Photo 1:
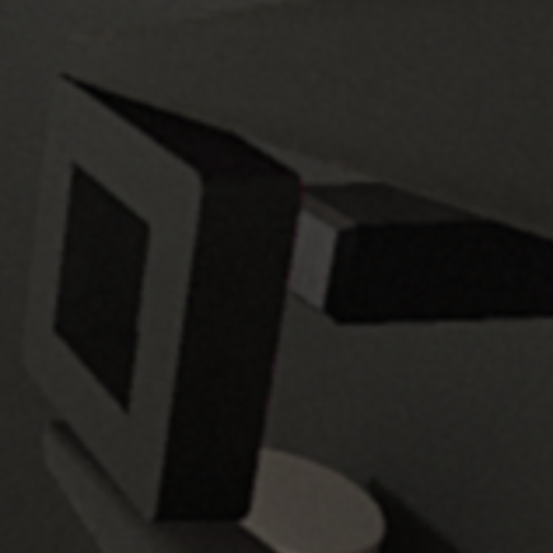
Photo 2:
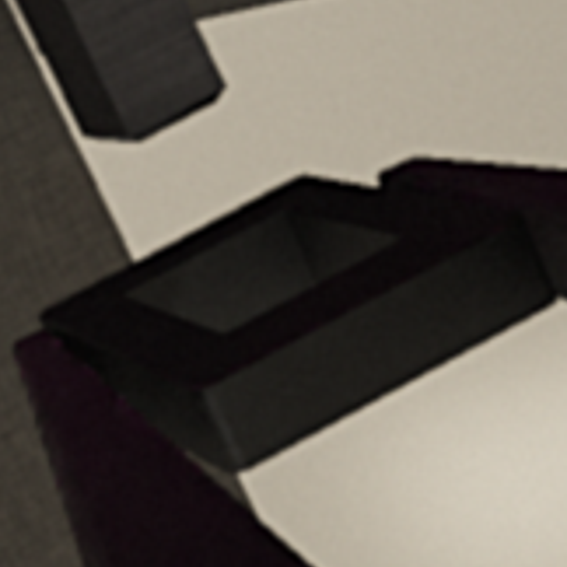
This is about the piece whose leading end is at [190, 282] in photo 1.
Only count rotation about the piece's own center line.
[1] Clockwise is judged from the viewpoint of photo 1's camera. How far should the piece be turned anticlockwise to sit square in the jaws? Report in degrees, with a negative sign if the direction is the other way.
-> 8
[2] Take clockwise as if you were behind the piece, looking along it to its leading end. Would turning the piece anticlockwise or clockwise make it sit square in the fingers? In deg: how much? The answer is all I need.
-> Anticlockwise, 8 degrees
